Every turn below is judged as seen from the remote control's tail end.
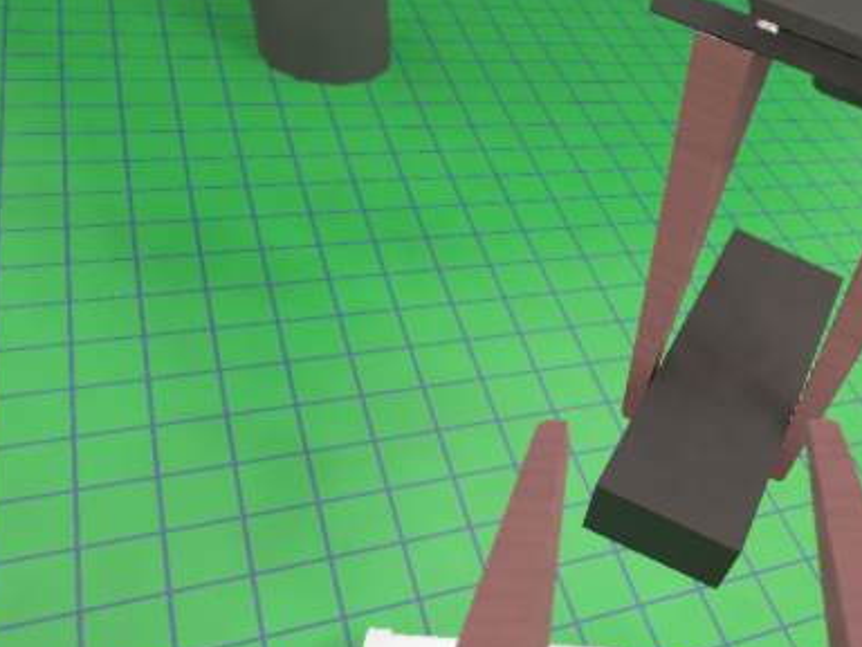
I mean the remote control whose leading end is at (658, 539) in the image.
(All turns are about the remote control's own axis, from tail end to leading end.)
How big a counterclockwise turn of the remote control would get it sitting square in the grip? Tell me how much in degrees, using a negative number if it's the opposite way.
-4
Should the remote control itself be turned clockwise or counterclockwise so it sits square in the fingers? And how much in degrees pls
Clockwise, 4 degrees
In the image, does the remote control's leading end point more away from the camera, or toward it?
Toward
